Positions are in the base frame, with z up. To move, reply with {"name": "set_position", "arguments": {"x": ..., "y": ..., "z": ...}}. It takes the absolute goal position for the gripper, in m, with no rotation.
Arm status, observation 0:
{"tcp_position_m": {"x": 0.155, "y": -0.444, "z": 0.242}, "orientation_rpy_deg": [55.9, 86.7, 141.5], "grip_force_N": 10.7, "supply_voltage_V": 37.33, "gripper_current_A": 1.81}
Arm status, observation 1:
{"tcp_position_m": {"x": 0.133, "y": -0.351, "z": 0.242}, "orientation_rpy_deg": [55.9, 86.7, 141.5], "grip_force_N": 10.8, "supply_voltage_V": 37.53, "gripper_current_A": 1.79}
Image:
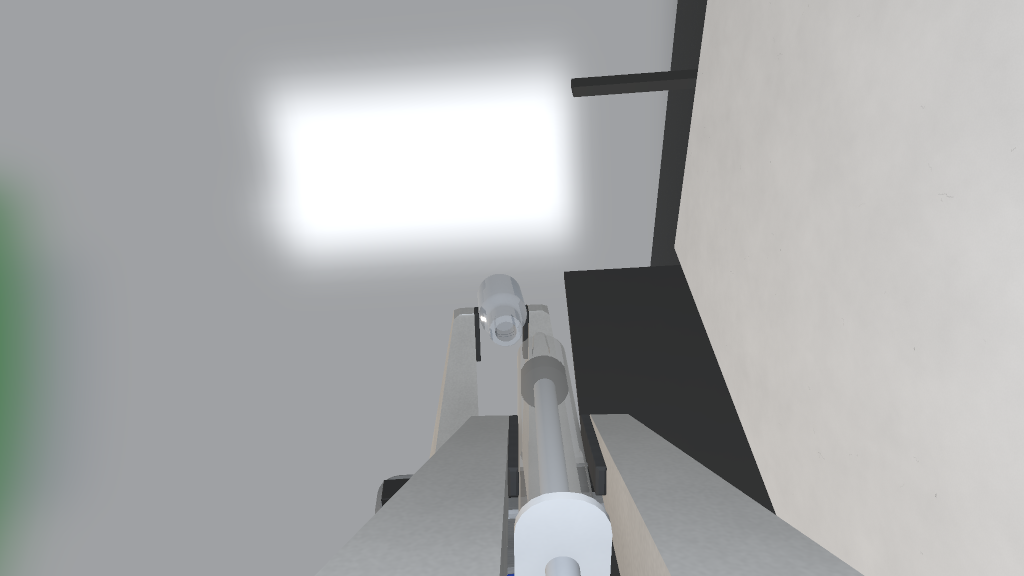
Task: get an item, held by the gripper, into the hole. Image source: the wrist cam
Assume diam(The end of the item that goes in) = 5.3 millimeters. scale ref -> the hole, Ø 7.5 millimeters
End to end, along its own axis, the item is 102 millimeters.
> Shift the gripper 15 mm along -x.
{"name": "set_position", "arguments": {"x": 0.118, "y": -0.351, "z": 0.242}}
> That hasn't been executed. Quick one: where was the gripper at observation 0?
{"x": 0.155, "y": -0.444, "z": 0.242}
